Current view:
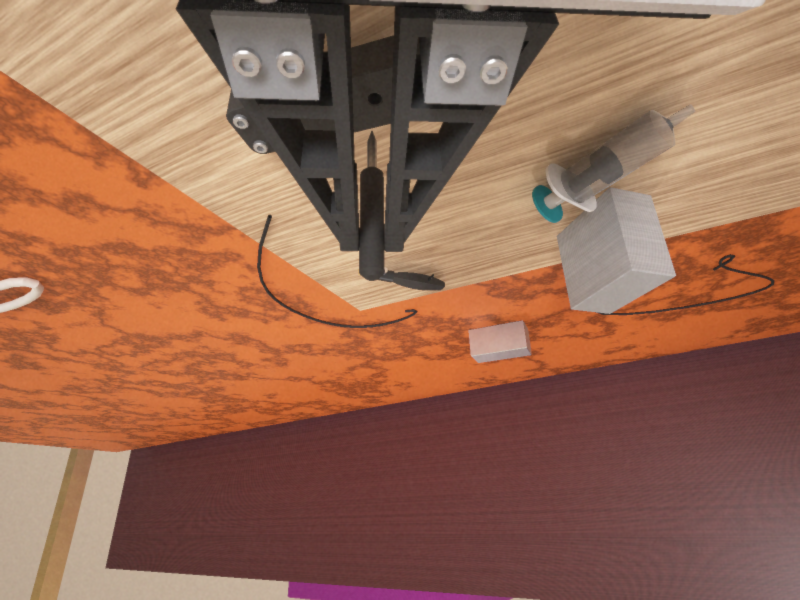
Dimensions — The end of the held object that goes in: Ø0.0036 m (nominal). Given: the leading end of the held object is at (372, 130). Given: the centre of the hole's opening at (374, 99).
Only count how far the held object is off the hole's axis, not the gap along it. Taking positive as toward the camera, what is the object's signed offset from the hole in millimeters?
-8.1 mm
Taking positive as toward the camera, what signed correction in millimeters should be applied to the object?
+8.1 mm
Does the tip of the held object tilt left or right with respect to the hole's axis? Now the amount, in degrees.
0 deg
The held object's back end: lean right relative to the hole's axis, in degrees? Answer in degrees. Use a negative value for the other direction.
0
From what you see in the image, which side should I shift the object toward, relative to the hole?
The right
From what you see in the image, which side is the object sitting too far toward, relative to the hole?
The left
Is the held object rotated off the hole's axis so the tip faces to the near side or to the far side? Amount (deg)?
3 deg to the near side
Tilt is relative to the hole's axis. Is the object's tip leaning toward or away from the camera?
It's leaning toward the camera.
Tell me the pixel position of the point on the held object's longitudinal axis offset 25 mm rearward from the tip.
(371, 185)
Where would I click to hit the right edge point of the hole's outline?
(381, 99)
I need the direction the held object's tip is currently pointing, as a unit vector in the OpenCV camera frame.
[-0.02, -0.92, 0.39]
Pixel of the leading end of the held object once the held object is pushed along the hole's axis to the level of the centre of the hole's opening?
(372, 116)
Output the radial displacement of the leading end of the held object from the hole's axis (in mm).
8.1
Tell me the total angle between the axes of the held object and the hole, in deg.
3
